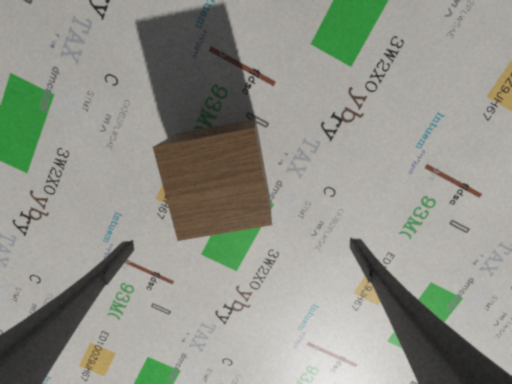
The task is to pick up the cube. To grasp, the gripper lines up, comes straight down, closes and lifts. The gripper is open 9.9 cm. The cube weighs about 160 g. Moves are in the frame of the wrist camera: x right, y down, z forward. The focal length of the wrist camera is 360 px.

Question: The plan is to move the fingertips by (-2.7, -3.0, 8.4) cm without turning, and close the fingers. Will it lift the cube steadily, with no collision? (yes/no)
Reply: yes

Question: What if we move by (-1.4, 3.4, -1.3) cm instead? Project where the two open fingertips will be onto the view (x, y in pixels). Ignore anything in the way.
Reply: (90, 330) and (324, 328)

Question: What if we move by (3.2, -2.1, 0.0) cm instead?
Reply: (202, 199) and (418, 197)

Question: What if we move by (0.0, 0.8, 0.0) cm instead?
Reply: (134, 262) and (349, 260)

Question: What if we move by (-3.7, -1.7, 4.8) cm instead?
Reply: (100, 204) and (266, 201)
